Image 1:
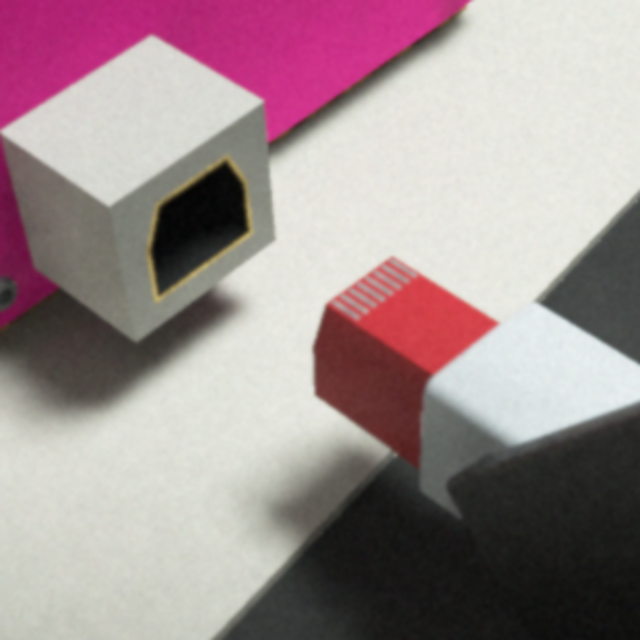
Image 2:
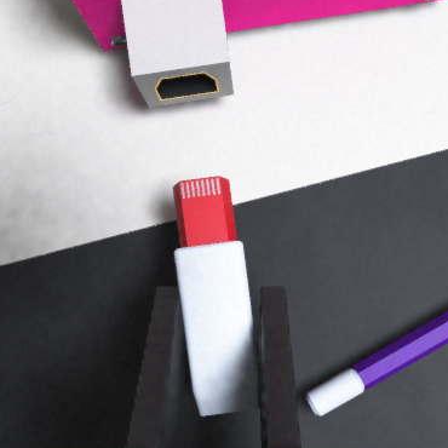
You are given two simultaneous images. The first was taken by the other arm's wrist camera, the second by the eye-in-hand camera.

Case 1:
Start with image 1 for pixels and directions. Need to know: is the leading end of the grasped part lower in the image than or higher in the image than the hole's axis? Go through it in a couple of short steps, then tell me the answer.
Tip at (357, 320), hole at (198, 224)
Gap along the axis ≈ 22.9 mm
Pushed straight in, it lands at (201, 217)
Its miss has a component of 7.5 px up in the image
Scale that way ≈ 9.49 px/mm
Offset = 7.5 / 9.49 = 0.8 mm
So: higher

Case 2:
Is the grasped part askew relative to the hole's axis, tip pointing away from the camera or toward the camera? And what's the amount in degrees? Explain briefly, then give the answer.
If it were straight, the grasped part would be seen about 60° from end-on
It's seen about 60° from end-on
Its rear end leans 60 - 60 = 0°
So: 0°

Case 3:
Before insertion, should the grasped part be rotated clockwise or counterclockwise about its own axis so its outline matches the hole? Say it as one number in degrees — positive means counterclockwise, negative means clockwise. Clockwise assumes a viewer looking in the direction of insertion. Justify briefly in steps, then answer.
Across its tip, its midline runs from (310, 354) to (403, 286)
Matched to the hole, that would run from (310, 356) to (403, 284)
So it's rolled about 2° clockwise
So: 2

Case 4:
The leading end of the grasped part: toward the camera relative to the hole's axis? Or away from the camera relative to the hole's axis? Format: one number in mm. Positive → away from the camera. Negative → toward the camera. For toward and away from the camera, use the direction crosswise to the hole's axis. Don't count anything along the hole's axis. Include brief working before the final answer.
Image 1: tip at (357, 320), hole at (198, 224)
Image 2: tip at (201, 183), hole at (186, 86)
Let g be the gap along the axis, d the offset away from image 1's camera, and s the offset downward in image 1
s ≈ -0.8 mm
In image 1 it looks 18.3 mm out along the axis: 0.8 g + 0.6 d = 18.3
In image 2 it looks 0.5 mm across the axis (right is positive): 0.64 d - 0.77 s = 0.5
Solving: g = 23.0 mm, d = -0.2 mm
So: -0.2
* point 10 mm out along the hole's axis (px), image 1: (263, 267)
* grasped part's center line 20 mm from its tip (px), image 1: (513, 422)
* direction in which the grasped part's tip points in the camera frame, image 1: [-0.69, -0.54, 0.48]
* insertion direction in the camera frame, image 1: [-0.69, -0.54, 0.48]
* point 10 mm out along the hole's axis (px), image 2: (191, 129)
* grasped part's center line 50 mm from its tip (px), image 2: (228, 394)
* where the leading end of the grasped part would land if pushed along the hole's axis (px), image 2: (188, 84)
